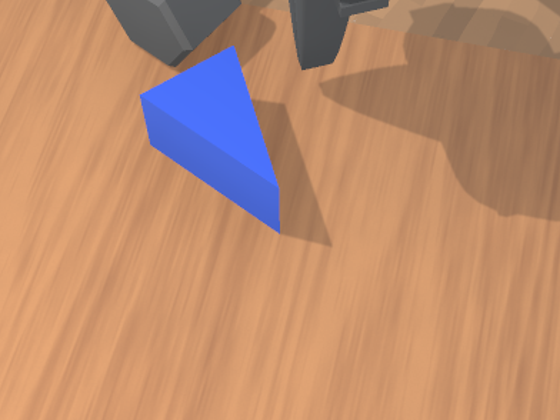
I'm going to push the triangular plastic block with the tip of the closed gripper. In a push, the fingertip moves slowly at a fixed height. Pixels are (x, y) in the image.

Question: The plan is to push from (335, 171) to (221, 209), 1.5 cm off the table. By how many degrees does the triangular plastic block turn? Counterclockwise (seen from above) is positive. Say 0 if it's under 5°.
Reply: -41
